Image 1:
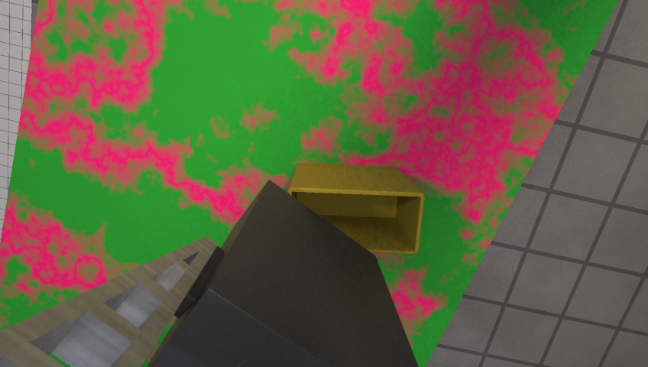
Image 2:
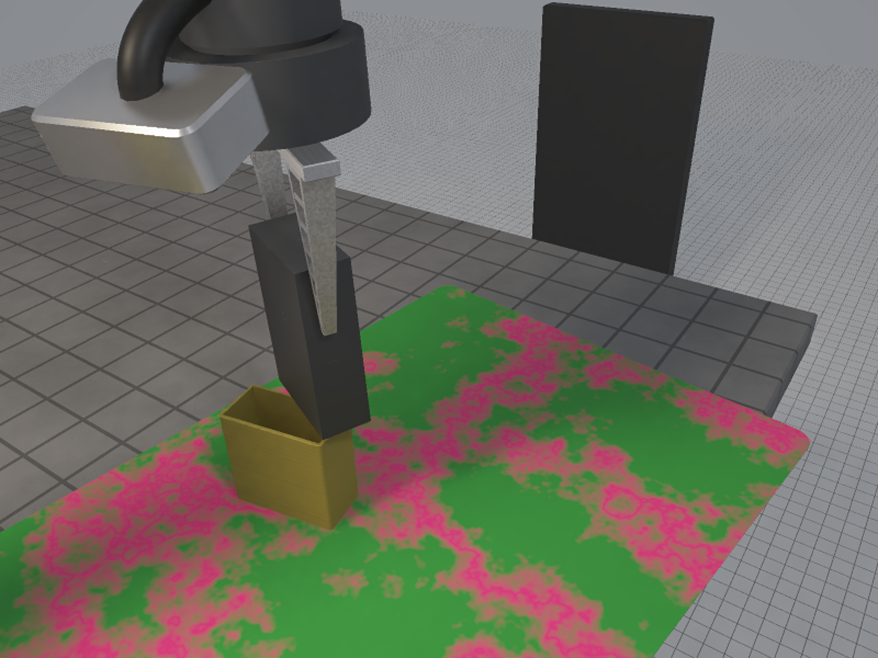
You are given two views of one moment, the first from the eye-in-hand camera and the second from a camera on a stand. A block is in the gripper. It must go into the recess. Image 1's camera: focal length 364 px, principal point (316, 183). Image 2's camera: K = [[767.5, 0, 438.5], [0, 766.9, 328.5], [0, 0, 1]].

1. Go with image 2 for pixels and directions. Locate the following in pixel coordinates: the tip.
(323, 399)
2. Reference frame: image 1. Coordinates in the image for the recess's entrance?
(354, 221)
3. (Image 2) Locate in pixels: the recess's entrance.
(284, 413)
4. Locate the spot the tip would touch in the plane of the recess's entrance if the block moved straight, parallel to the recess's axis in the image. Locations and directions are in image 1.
(307, 230)
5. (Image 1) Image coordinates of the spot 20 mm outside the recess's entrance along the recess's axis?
(358, 239)
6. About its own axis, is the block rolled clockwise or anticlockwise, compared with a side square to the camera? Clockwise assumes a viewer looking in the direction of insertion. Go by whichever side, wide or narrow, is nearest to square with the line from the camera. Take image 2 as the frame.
Anticlockwise
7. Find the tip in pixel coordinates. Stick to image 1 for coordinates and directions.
(306, 240)
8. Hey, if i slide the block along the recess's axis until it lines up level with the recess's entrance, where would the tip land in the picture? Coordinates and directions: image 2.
(325, 417)
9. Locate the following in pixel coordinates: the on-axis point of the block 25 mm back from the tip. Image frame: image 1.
(304, 266)
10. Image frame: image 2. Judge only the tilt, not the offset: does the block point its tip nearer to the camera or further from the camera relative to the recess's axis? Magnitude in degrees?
0°
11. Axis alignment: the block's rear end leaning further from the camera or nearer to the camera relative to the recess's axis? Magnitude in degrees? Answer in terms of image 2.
0°
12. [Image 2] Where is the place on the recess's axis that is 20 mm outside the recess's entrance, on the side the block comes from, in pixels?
(279, 382)
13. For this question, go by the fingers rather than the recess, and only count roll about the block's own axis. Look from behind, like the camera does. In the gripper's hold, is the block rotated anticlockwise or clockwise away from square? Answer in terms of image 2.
It's rotated anticlockwise by 6 degrees.
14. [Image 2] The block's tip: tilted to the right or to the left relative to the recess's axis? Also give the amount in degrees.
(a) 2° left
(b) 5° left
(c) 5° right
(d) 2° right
d
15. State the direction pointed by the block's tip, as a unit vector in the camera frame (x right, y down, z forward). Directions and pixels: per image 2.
[0.05, 0.84, 0.55]
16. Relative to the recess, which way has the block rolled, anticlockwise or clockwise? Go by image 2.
Clockwise
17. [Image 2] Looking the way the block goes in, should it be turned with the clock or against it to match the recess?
Against it
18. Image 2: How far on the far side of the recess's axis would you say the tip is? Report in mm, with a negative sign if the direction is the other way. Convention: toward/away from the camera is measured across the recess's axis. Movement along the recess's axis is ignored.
-9
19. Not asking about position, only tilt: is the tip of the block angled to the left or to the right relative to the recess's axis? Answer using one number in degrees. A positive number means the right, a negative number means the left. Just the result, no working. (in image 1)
-1
